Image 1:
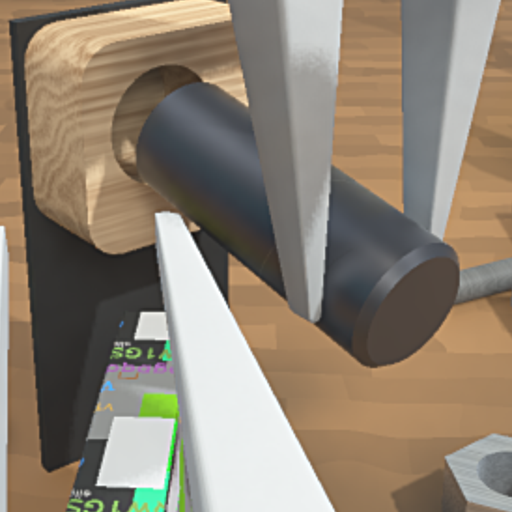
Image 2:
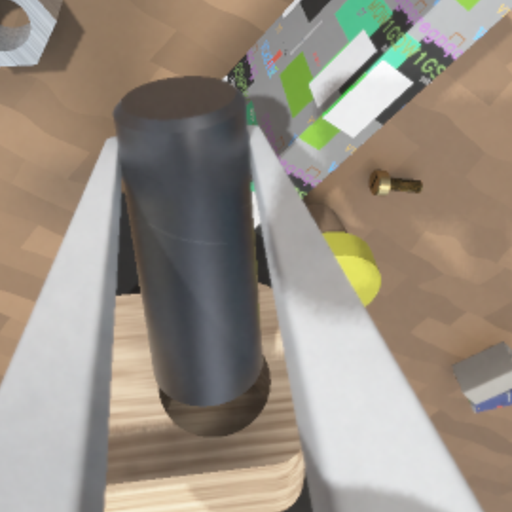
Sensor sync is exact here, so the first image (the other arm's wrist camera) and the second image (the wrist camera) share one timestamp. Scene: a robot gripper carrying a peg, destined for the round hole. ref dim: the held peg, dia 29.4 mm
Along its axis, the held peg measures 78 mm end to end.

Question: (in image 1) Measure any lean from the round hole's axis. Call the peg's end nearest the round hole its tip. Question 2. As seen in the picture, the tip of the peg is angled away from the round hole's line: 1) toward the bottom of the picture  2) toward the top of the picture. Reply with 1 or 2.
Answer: 2

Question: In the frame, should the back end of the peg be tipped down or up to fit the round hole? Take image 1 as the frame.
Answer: up

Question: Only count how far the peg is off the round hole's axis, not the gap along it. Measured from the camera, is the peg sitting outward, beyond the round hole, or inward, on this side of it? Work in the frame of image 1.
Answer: Outward

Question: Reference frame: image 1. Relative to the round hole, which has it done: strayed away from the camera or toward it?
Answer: away

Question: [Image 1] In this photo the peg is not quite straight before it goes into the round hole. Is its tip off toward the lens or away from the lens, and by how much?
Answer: Toward the lens, 8°

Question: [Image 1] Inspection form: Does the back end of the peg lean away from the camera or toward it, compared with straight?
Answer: The back end leans 8° away from the camera.

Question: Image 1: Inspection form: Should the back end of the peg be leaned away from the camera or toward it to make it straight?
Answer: The back end should be leaned 8° toward the camera.
